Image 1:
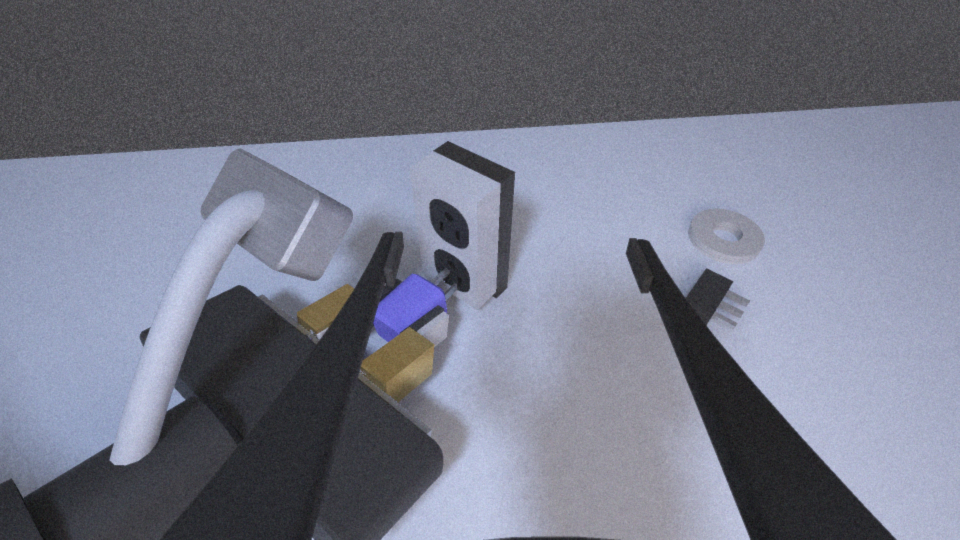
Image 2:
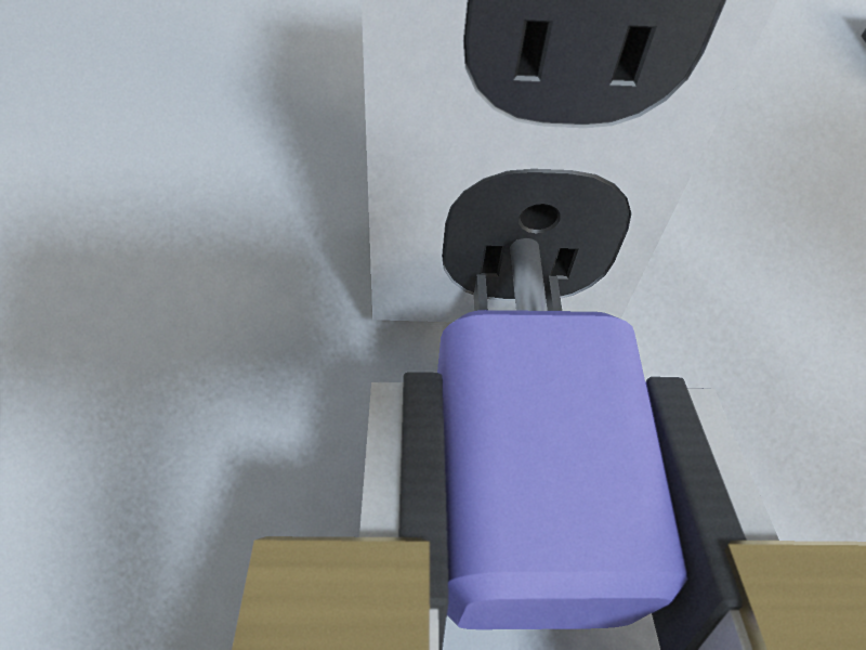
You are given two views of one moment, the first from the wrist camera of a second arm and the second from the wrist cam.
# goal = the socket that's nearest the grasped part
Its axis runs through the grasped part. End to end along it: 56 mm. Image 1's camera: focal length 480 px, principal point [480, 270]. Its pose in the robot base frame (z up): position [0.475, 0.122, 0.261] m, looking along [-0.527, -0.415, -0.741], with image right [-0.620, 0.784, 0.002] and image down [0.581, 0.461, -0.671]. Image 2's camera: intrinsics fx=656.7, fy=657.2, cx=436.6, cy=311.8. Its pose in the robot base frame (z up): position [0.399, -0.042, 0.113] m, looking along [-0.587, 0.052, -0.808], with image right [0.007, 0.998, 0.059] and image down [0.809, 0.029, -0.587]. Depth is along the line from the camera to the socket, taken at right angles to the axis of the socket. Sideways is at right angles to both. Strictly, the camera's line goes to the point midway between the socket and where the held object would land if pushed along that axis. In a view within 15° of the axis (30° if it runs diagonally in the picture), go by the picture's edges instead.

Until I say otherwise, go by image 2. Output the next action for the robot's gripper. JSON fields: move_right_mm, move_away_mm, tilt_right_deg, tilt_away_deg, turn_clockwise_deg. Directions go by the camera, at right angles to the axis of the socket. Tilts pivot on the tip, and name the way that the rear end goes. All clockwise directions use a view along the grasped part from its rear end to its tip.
{"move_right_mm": 2.8, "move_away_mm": -4.0, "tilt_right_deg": 0, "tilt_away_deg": -2, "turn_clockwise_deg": 1}
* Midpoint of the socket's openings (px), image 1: [451, 271]
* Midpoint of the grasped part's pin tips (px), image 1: [448, 276]
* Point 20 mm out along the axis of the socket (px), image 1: [430, 290]
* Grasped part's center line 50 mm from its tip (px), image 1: [394, 328]
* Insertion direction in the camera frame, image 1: [0.62, -0.58, 0.53]
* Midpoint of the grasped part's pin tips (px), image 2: [518, 266]
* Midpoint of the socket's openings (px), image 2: [532, 243]
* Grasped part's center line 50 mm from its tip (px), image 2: [551, 569]
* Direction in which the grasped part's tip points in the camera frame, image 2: [-0.02, -0.83, 0.55]
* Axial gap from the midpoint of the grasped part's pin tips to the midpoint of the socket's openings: 1 mm
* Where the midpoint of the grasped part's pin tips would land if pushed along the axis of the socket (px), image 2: [518, 260]
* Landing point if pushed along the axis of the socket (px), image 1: [449, 274]
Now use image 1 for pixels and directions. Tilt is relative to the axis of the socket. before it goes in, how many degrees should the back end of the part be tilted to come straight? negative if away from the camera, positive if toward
+1.6°
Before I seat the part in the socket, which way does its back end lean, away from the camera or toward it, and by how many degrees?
Away from the camera, by 1.6 degrees.
